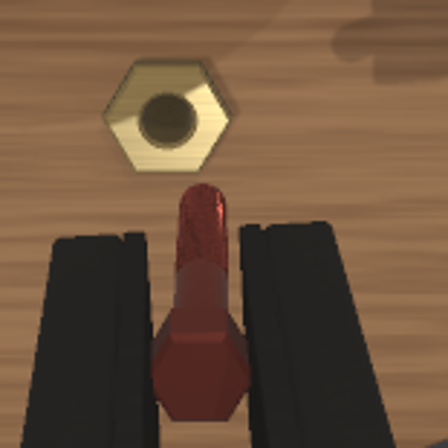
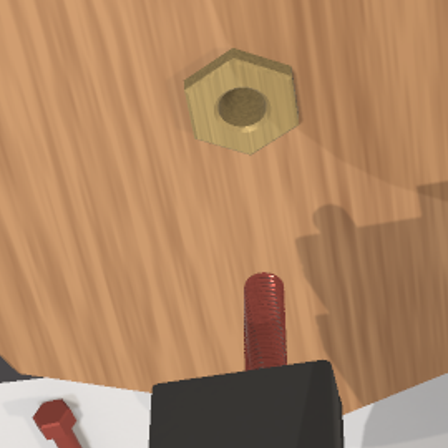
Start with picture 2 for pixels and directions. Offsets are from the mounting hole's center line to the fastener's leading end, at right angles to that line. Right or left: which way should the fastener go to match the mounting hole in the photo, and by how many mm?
Left, 1 mm

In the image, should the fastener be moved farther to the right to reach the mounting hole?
No

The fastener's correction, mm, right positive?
-1 mm

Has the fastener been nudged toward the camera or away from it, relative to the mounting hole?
Away from it

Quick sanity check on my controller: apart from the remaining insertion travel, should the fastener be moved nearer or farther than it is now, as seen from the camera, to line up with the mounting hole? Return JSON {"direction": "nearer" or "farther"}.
{"direction": "nearer"}

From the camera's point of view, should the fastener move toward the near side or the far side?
Toward the near side.

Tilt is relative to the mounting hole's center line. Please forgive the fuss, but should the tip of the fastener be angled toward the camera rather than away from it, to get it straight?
Yes
